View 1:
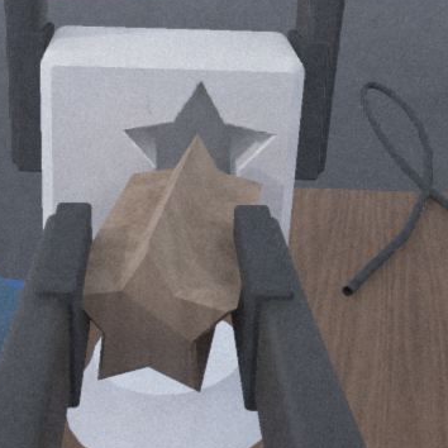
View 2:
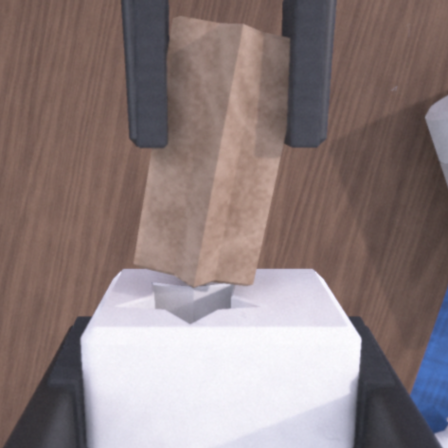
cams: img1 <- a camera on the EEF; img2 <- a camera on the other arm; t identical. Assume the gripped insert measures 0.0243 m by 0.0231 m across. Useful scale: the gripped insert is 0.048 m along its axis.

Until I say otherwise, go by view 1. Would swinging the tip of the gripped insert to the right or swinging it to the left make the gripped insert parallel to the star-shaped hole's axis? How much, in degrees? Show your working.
Tip at (196, 196)
30 mm back along its center line: (169, 269)
If it were straight, that would be at (204, 273)
The difference has a component of 34.8 px to the left
At about 6.39 px/mm, that's 34.8 / 6.39 = 5.4 mm
Its tail end leans asin(5.4 / 30) = 10° that way, so its tip points to the right
Final answer: Left, 10°

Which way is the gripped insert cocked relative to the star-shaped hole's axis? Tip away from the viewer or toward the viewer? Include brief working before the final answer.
Tip at (196, 196)
30 mm back along its center line: (169, 269)
If it were straight, that would be at (204, 273)
The difference has a component of 6.8 px toward the viewer
At about 5.66 px/mm, that's 6.8 / 5.66 = 1.2 mm
Its tail end leans asin(1.2 / 30) = 2° that way, so its tip points away from the viewer
Final answer: Away

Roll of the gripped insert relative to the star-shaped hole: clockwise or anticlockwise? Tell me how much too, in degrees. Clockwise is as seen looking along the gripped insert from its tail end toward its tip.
Anticlockwise, 1°

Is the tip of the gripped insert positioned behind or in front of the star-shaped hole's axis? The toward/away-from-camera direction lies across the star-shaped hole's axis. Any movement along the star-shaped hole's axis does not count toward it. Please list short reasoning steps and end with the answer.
View 1: tip at (196, 196), star-shaped hole at (197, 156)
View 2: tip at (193, 272), star-shaped hole at (192, 299)
Let g be the gap along the axis, d the offset away from view 1's camera, and s the offset to the right in view 1
s ≈ -1.0 mm
In view 1 it looks 7.5 mm out along the axis: 0.36 g + 0.93 d + 0.01 s = 7.5
In view 2 it looks 5.5 mm out along the axis: 0.96 g + 0.29 d - 0.04 s = 5.5
Solving: g = 3.7 mm, d = 6.7 mm
Final answer: Behind
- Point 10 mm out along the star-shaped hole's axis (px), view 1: (199, 176)
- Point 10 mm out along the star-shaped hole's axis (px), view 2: (192, 249)
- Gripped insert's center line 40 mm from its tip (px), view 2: (230, 71)
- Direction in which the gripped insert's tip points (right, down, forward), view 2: [-0.19, 0.94, 0.27]
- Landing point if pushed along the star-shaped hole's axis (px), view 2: (193, 289)
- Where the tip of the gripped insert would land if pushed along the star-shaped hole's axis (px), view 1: (195, 189)
